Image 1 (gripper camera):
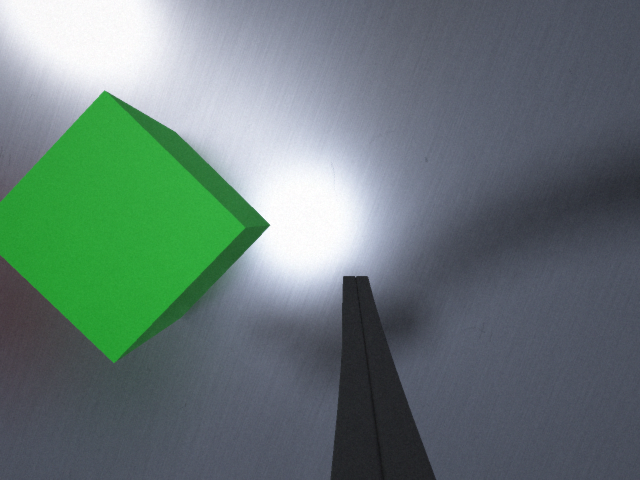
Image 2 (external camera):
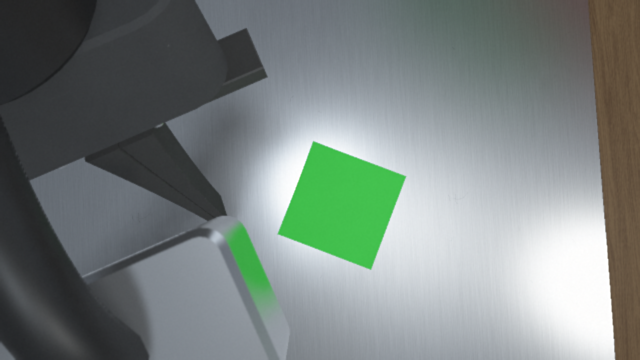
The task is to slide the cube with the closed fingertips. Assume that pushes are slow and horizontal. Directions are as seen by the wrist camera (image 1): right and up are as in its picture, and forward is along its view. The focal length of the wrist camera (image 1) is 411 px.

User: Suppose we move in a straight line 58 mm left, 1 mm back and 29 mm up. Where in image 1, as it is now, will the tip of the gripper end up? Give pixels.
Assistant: (183, 208)

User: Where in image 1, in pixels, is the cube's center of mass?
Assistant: (150, 227)

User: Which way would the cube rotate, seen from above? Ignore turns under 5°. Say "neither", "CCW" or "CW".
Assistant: CCW

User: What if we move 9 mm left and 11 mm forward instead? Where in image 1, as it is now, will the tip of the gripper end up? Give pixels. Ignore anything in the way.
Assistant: (328, 290)

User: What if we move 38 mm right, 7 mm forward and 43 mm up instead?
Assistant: (460, 169)

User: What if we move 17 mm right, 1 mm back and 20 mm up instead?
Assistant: (404, 234)
